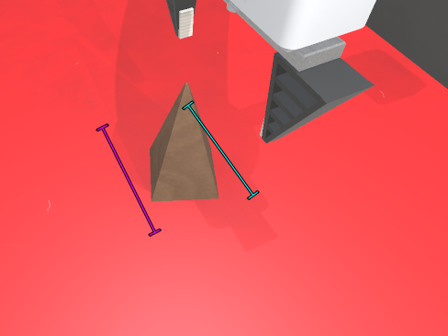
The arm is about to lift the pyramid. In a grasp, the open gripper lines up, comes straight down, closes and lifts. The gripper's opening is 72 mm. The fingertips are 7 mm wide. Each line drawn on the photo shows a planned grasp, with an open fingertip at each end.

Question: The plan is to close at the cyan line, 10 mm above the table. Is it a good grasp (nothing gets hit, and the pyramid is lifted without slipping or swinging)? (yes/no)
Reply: no
